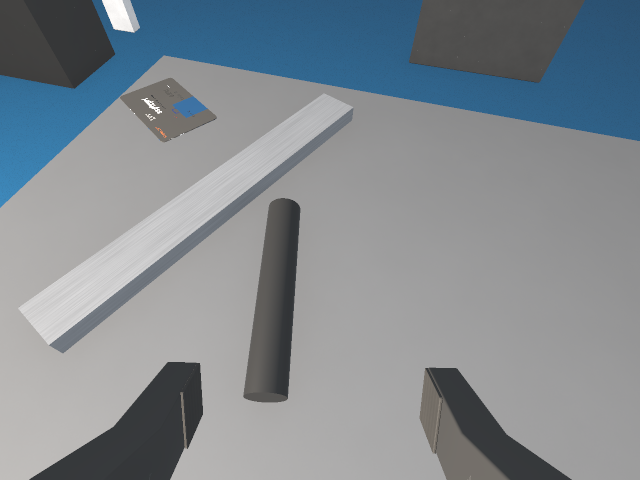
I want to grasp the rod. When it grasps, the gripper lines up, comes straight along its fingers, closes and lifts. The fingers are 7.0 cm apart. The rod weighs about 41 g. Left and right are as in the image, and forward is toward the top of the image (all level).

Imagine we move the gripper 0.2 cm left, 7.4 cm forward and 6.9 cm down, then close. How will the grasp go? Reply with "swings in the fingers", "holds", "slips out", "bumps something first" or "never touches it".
holds

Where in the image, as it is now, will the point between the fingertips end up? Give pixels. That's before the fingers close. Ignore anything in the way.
(309, 288)

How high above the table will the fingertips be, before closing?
1.0 cm
